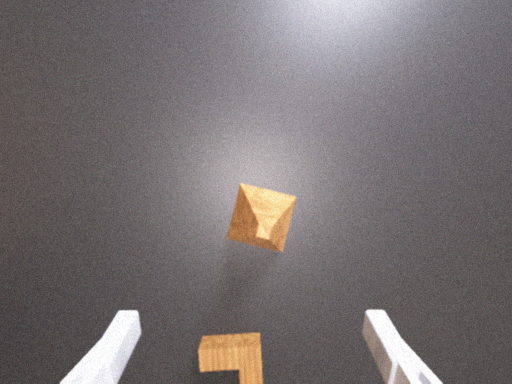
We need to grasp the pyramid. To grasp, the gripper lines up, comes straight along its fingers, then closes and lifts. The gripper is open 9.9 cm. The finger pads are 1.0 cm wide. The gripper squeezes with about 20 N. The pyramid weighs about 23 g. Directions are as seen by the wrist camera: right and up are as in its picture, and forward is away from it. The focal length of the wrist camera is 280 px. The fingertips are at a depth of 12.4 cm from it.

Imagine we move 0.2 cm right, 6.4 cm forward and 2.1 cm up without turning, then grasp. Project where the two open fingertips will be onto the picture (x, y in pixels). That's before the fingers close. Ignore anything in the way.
(182, 246) and (329, 247)

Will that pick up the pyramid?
No
